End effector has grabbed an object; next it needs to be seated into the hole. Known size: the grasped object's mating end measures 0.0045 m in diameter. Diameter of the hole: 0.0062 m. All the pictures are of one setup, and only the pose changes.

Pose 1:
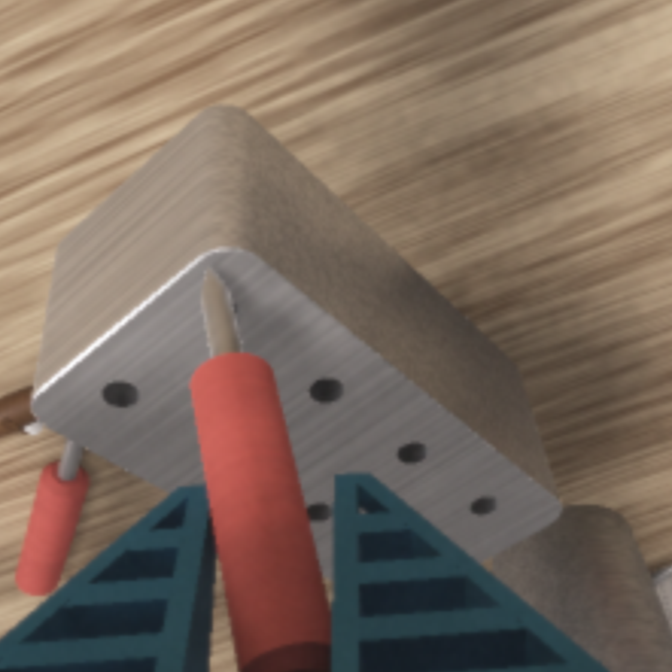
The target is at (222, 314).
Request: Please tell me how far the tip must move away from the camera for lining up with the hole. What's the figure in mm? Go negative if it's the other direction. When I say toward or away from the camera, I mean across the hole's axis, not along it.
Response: 10

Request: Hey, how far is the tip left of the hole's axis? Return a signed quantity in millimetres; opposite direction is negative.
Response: 2

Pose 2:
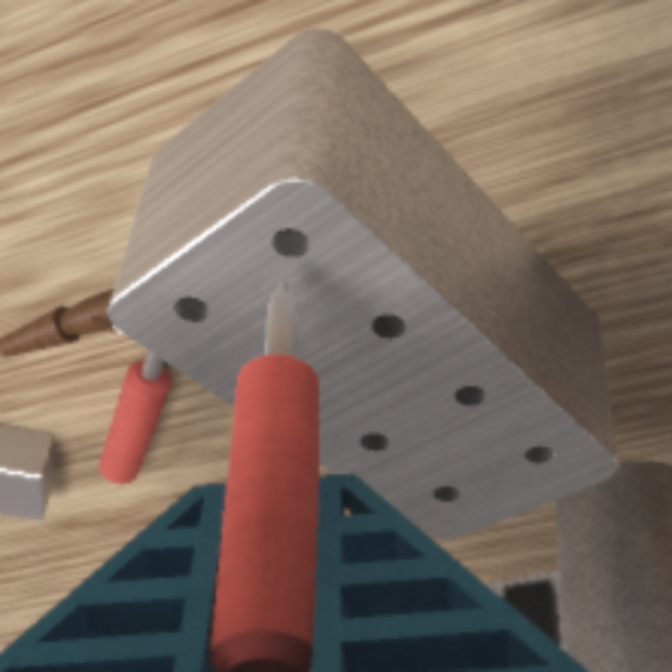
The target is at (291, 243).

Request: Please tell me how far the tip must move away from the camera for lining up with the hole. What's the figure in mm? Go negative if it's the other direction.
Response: 1

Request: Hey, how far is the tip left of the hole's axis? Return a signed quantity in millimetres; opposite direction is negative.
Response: 0

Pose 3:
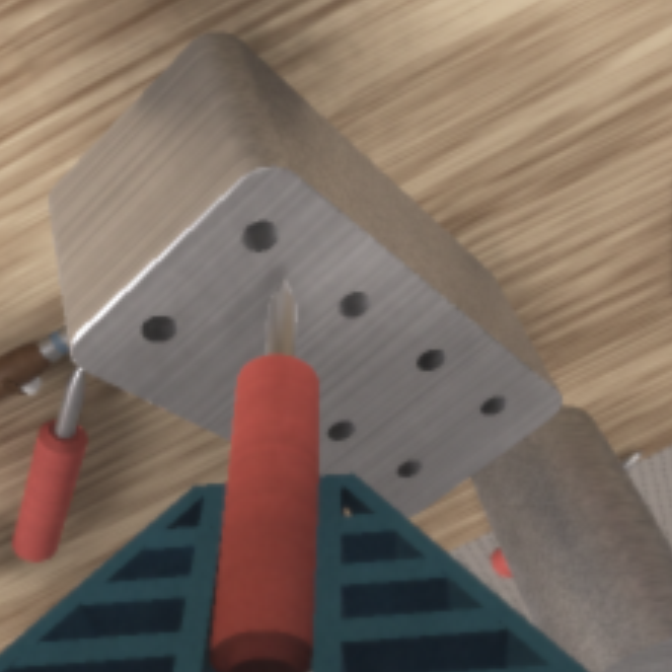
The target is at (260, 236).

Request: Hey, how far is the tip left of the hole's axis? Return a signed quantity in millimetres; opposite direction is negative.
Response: -1

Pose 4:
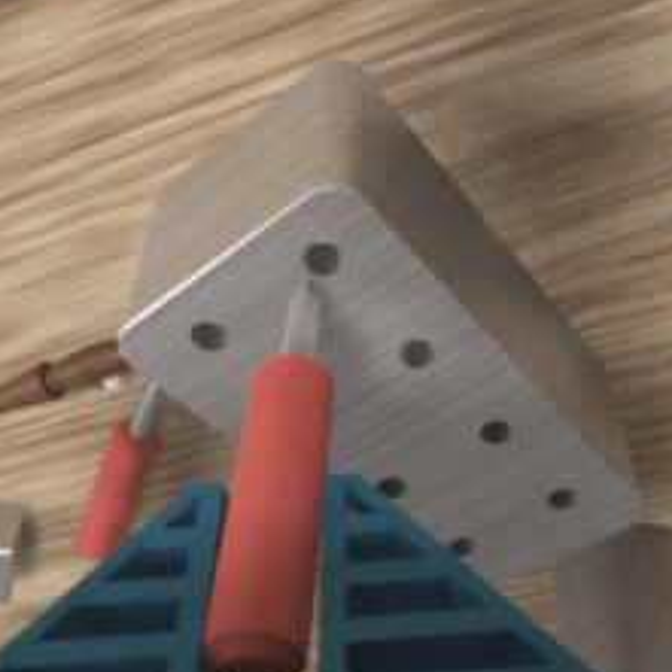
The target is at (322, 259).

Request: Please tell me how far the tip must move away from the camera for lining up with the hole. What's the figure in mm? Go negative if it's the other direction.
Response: -3

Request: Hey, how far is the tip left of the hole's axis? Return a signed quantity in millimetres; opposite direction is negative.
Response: 2

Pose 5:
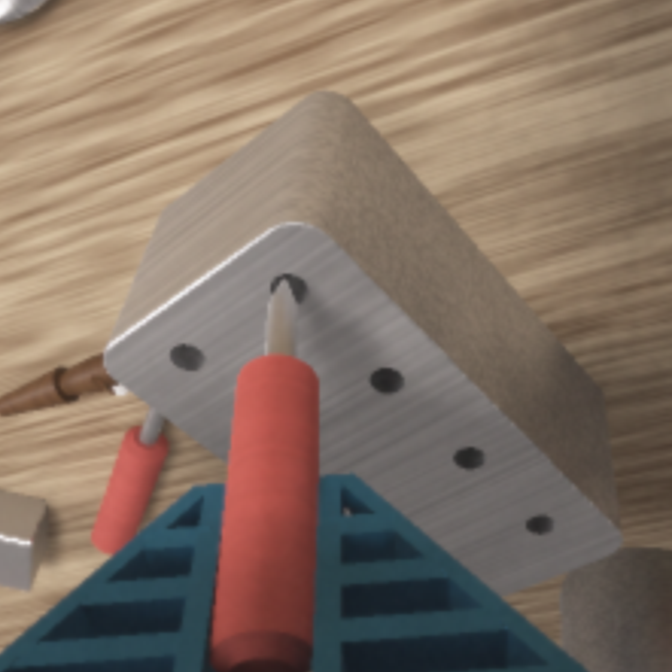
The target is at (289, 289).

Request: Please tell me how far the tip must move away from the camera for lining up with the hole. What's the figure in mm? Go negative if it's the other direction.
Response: 4

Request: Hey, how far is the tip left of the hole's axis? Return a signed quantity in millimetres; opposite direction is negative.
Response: 1

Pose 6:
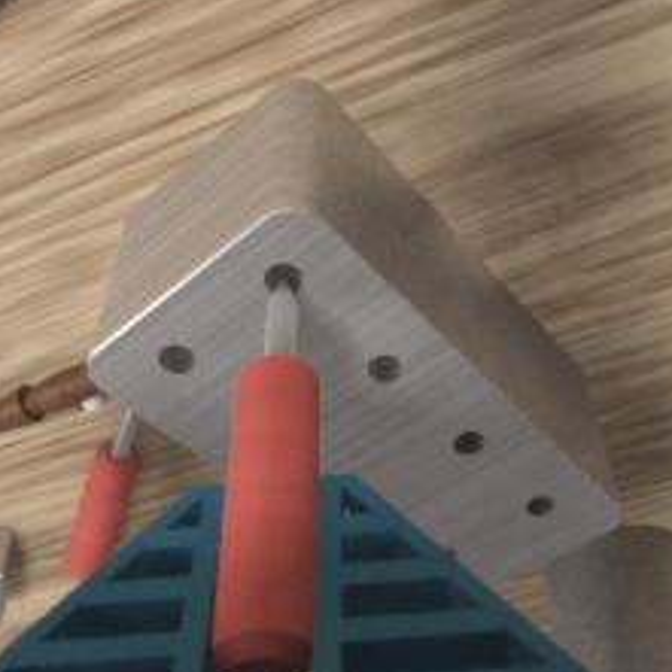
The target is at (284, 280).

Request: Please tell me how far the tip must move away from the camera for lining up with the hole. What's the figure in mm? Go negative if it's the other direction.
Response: 0

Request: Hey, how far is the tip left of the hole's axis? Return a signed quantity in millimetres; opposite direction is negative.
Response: 0
